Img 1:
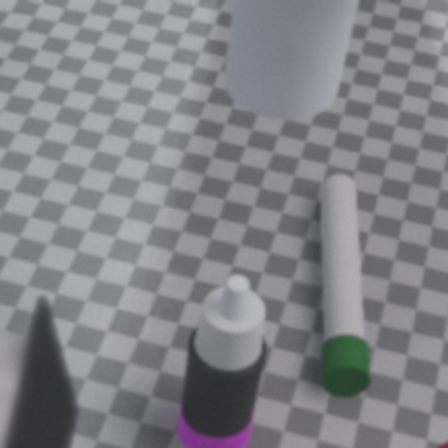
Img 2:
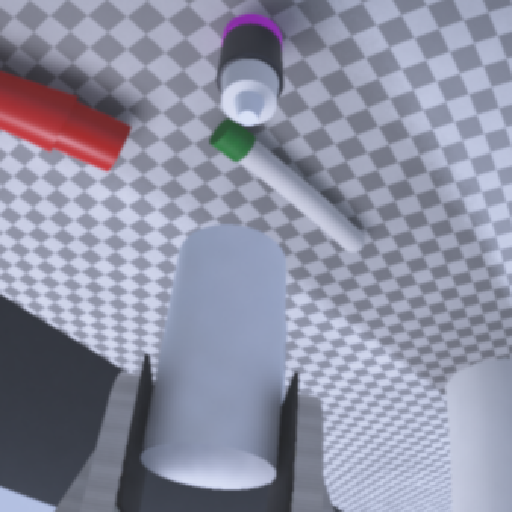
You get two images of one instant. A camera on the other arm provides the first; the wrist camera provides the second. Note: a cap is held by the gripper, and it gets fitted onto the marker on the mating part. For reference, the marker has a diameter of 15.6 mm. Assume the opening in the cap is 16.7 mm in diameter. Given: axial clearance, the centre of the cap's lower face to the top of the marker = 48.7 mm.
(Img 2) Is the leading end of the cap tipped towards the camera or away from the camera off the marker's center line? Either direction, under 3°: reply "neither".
neither
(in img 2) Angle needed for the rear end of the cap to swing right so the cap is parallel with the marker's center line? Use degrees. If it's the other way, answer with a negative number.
0
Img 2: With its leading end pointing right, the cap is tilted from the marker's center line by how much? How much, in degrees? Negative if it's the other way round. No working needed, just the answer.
0
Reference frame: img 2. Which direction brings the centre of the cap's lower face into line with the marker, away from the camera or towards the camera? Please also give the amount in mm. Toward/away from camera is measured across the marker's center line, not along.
towards, 1.4 mm
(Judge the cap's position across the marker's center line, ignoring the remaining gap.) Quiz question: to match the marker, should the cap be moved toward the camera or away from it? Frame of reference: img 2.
Toward it
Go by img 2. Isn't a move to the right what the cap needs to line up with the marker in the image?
Yes
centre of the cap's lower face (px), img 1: (280, 85)
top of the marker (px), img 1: (238, 283)
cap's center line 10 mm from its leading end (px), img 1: (289, 32)
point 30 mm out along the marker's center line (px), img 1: (256, 171)
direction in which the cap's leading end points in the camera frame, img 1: [-0.03, 0.56, 0.83]
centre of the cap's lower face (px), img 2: (232, 262)
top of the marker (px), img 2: (247, 118)
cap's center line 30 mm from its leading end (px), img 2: (215, 408)
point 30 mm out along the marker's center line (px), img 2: (242, 192)
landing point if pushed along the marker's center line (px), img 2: (244, 122)
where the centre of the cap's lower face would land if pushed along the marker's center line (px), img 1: (245, 282)
